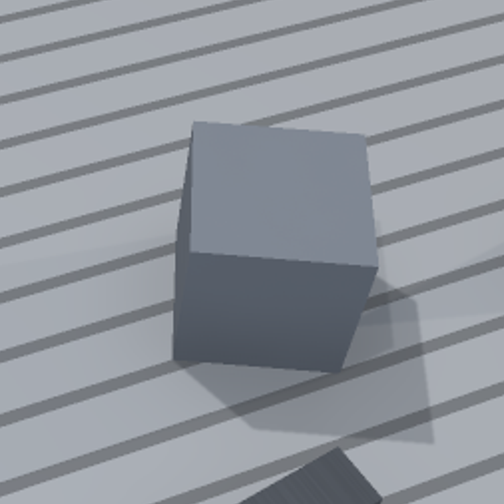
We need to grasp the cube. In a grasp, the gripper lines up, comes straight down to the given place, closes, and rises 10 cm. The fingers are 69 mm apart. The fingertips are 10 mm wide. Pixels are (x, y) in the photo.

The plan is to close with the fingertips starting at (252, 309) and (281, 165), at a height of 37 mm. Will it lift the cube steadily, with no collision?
Yes
